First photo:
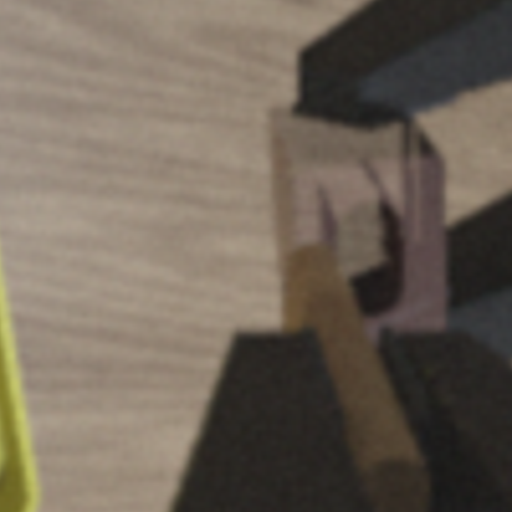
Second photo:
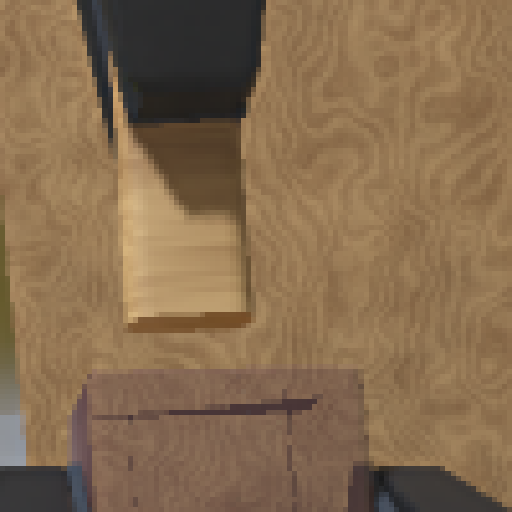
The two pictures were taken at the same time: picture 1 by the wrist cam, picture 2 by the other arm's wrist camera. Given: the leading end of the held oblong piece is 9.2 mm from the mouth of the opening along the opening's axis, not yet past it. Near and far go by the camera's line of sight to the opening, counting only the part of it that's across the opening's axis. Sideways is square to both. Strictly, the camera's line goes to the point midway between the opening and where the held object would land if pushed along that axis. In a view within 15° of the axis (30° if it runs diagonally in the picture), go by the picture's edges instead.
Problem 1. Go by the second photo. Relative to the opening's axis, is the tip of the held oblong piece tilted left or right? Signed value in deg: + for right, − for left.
0
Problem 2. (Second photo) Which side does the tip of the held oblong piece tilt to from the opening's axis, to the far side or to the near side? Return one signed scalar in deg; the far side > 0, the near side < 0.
0
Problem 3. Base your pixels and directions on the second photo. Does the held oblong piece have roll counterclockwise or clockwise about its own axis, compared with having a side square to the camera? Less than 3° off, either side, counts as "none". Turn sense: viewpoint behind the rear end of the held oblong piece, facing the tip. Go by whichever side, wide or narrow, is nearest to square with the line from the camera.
counterclockwise
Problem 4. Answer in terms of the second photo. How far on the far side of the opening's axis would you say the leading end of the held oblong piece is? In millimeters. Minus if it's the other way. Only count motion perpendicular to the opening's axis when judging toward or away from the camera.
8
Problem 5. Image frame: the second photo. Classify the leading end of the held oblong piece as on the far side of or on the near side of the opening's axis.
far side
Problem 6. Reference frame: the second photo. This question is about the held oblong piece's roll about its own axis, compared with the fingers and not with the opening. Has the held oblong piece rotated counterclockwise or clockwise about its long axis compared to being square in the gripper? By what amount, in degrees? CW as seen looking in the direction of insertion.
0°
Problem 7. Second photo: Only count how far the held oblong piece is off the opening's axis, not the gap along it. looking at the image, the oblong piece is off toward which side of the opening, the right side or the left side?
the left side
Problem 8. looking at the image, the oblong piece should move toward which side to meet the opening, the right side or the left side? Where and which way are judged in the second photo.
the right side
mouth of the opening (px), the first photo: x=370, y=260
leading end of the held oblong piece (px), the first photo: x=308, y=297
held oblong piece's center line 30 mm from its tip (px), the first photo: x=363, y=454
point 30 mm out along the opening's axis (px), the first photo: x=434, y=398
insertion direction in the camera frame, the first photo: [0.02, -0.43, 0.90]
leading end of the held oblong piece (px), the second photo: x=189, y=323
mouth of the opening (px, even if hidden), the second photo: x=206, y=393
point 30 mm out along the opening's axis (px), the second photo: x=183, y=83
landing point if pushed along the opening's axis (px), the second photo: x=196, y=416
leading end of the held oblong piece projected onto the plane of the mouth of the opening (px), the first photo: x=296, y=260
